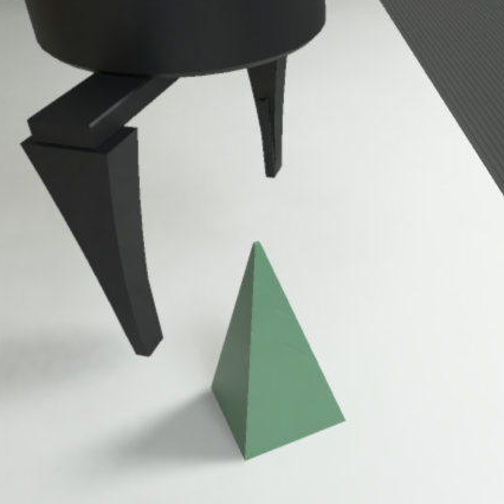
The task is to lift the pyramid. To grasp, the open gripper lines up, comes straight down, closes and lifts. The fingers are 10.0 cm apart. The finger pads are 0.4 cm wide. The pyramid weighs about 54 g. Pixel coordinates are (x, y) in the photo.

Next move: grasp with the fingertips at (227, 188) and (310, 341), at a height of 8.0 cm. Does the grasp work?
Yes.
